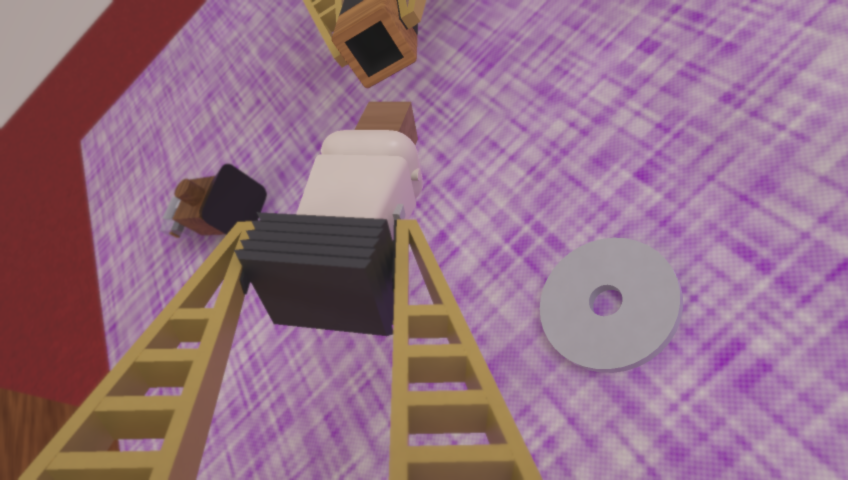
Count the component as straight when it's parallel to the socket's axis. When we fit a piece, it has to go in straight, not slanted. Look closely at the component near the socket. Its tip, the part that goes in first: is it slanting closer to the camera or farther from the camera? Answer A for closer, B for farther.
A

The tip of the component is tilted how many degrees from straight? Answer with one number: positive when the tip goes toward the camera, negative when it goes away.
+8°

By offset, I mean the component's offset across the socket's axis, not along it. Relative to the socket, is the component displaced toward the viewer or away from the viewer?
Away from the viewer

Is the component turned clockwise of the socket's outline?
Yes.

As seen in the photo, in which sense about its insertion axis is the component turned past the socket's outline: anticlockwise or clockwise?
clockwise

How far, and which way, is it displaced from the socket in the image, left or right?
7.9 mm right

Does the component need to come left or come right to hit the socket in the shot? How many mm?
Left, 7.9 mm

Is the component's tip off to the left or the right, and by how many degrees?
The right, 11°

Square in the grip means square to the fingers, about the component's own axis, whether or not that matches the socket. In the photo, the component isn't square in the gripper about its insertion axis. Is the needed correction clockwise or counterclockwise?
Clockwise

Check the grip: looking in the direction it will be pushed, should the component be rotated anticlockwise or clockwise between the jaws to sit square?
It should be rotated clockwise between the jaws.

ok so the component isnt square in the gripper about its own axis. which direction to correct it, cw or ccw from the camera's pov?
cw
